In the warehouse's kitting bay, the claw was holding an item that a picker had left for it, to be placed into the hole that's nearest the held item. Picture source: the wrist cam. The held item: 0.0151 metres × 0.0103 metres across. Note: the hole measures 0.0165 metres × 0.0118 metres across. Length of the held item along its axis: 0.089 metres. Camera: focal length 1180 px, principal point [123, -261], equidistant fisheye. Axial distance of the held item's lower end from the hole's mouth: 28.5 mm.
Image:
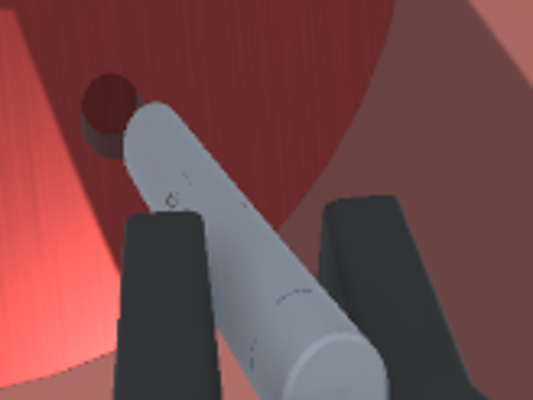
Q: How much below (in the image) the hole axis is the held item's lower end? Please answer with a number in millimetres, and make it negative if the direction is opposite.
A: -1
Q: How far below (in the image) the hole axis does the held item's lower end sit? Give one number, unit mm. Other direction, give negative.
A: -1
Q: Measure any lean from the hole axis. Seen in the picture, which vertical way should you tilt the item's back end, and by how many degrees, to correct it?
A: Up, 3°
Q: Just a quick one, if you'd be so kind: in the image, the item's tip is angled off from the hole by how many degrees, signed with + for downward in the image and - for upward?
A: -3°
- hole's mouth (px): [112, 117]
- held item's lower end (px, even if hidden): [154, 146]
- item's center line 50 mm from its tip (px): [231, 258]
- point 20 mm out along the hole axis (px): [117, 140]
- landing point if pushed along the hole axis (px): [142, 112]
